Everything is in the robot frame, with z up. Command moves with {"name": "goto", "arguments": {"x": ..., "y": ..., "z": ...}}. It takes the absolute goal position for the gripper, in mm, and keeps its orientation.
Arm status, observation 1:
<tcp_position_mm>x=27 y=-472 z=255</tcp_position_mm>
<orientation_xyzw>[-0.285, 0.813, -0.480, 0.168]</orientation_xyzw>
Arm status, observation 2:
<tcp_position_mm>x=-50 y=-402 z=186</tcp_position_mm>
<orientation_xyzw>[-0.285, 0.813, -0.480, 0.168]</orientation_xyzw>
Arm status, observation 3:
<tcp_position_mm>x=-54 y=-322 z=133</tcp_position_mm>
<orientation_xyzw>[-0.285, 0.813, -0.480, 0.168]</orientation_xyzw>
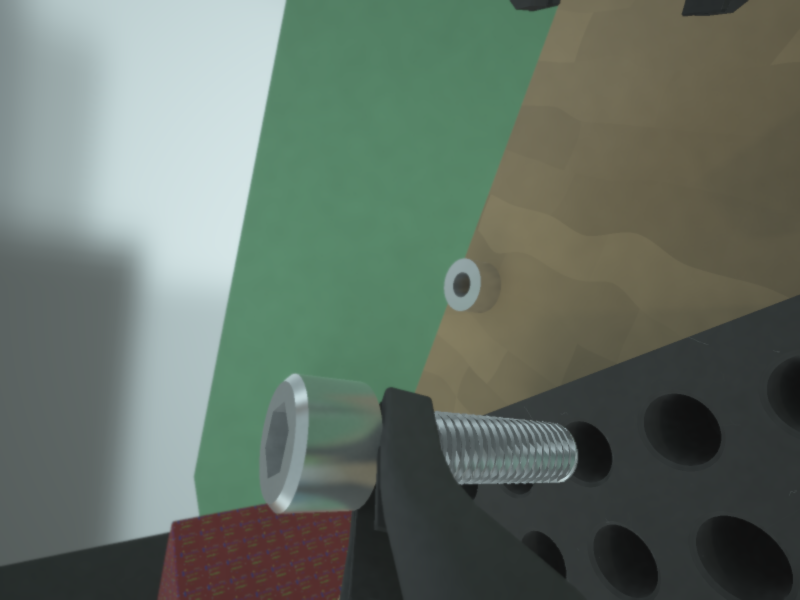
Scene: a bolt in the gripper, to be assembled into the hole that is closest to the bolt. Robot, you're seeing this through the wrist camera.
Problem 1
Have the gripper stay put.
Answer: {"name": "goto", "arguments": {"x": -54, "y": -322, "z": 133}}

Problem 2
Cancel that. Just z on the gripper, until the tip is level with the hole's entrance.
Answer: {"name": "goto", "arguments": {"x": -54, "y": -322, "z": 118}}
